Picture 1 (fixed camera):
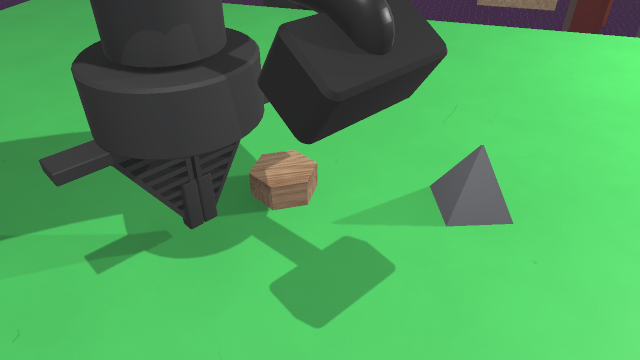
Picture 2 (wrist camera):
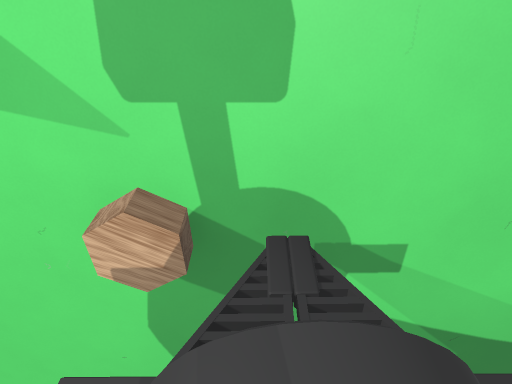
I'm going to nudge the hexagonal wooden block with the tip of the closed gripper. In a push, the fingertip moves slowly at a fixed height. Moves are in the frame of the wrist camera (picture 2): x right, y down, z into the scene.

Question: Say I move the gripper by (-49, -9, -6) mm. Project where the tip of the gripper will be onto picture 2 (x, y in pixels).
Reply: (157, 220)

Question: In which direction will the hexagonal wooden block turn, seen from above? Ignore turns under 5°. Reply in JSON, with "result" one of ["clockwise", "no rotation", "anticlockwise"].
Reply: {"result": "anticlockwise"}

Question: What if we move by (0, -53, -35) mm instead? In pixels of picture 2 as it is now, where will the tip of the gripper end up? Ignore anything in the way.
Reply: (298, 74)
